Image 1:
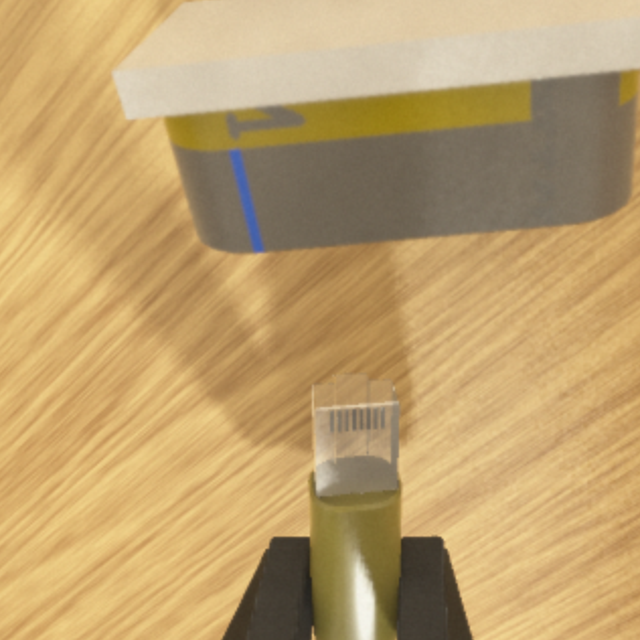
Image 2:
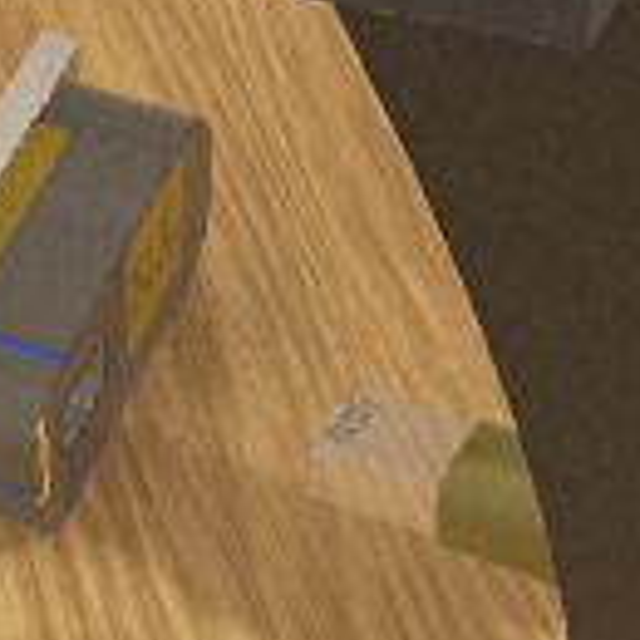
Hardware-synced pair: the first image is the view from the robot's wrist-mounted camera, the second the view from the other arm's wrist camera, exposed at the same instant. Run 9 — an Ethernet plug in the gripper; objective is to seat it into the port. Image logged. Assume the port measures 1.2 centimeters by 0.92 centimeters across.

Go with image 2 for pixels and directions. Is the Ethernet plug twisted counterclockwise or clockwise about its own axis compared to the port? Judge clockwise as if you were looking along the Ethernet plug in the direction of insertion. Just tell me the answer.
clockwise

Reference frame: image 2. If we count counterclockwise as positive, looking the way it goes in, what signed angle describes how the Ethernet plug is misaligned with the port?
-11°

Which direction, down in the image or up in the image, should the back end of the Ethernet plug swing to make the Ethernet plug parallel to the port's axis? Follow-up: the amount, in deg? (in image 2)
1° up

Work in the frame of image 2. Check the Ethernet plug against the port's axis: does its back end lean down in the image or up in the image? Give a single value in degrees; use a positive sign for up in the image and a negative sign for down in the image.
-1

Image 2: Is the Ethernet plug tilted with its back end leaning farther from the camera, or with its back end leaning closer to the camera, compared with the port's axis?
closer

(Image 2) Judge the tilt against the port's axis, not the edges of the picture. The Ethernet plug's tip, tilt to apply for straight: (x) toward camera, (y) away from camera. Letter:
x
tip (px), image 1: [354, 392]
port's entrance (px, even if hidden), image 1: [297, 210]
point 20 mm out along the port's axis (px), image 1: [324, 341]
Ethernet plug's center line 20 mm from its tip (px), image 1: [355, 506]
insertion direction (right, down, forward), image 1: [-0.10, -0.83, -0.54]
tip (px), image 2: [332, 438]
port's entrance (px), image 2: [82, 397]
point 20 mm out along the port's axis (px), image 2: [253, 451]
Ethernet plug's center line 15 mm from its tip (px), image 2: [462, 481]
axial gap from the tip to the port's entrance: 27.7 mm
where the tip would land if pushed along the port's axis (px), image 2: [93, 363]
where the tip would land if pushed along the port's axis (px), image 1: [322, 216]
